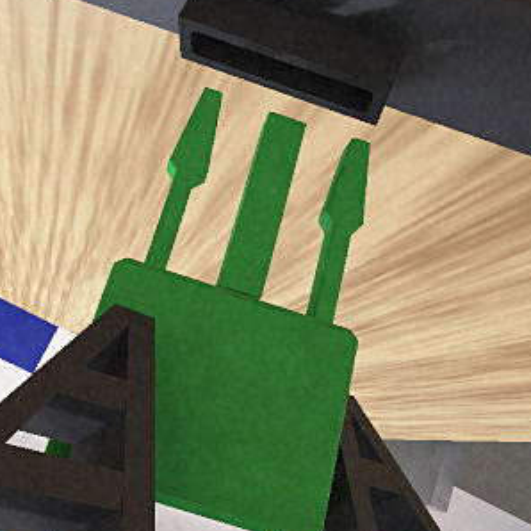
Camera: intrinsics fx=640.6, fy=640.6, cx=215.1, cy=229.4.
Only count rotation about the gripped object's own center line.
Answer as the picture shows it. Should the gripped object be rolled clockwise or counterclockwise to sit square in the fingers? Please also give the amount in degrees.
26° clockwise
